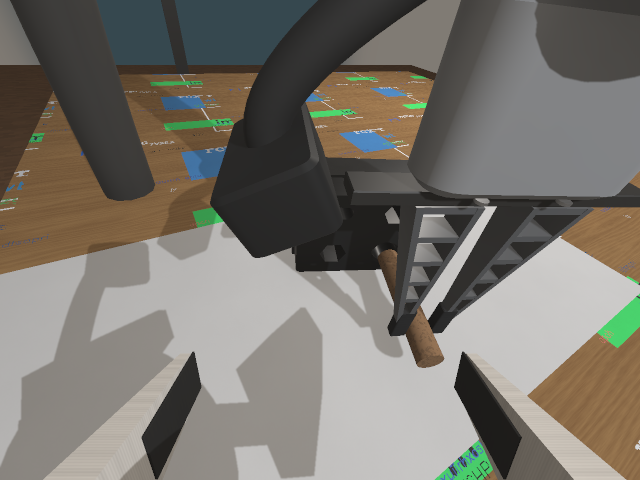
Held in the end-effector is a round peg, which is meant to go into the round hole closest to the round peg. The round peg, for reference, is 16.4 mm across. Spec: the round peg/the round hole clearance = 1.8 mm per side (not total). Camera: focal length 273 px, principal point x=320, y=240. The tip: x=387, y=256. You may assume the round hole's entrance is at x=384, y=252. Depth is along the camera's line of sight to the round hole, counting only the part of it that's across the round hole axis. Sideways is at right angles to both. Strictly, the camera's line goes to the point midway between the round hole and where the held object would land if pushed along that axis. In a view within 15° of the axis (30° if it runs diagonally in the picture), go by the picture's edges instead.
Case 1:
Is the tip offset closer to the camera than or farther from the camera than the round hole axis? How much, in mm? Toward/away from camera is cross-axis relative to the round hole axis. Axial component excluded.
Closer, 0.9 mm
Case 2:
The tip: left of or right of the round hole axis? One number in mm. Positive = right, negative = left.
0.8
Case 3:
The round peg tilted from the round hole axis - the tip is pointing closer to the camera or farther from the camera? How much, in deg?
0 degrees
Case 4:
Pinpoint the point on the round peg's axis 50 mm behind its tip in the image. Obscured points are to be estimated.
x=408, y=308
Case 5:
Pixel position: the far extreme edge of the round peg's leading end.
x=389, y=262
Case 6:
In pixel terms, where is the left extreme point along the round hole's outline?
x=373, y=256
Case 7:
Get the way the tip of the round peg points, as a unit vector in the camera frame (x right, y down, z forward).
[-0.12, -0.68, 0.73]
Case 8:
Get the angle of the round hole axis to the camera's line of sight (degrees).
49 degrees
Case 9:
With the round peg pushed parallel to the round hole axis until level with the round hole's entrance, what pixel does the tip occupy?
x=385, y=251
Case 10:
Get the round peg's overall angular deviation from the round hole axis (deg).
0 degrees
